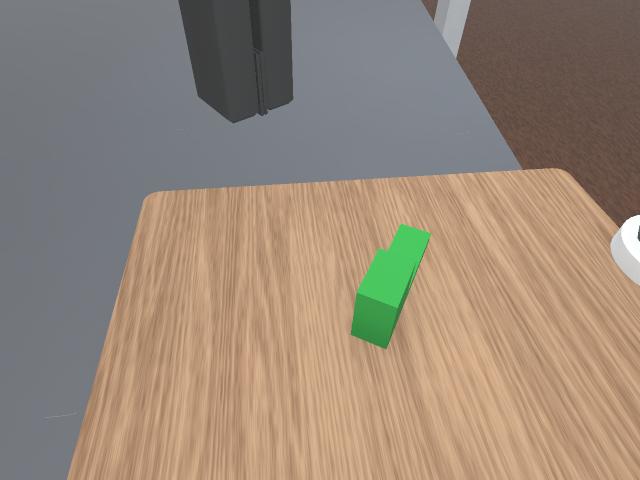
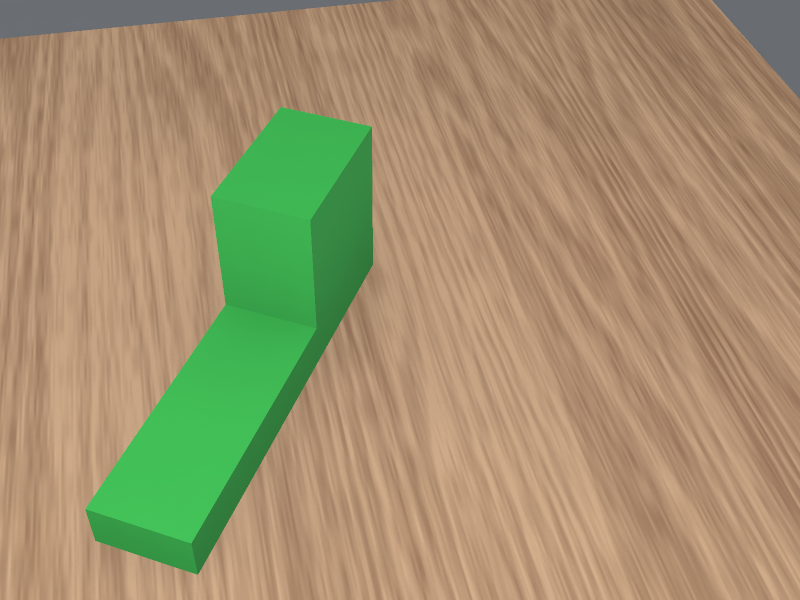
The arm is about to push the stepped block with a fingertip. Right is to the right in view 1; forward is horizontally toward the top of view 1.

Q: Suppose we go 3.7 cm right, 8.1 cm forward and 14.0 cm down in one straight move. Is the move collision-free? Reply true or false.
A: true
